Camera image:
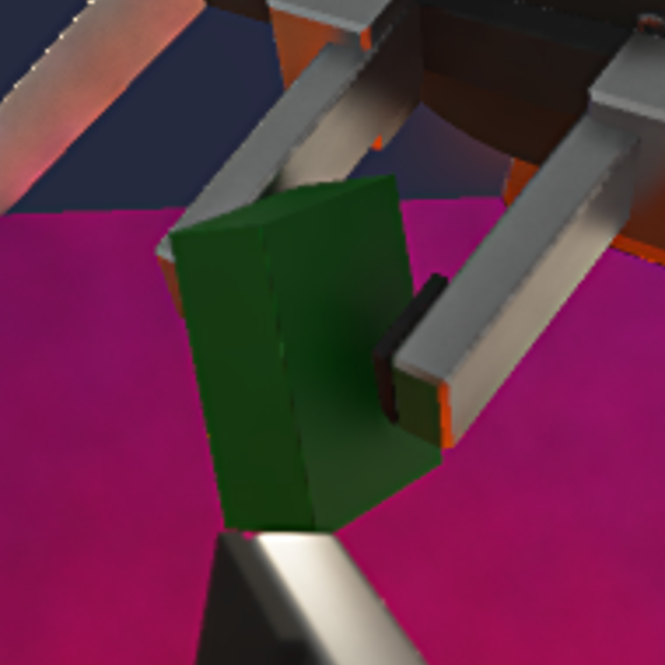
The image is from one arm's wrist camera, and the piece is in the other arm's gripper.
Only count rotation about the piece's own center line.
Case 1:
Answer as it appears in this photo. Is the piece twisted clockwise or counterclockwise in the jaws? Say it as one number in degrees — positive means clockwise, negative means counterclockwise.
-27.4

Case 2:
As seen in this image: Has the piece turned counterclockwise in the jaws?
Yes

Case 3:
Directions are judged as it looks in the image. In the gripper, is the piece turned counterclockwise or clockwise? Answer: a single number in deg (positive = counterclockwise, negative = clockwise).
27.4

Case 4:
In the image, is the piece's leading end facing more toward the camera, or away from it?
Toward
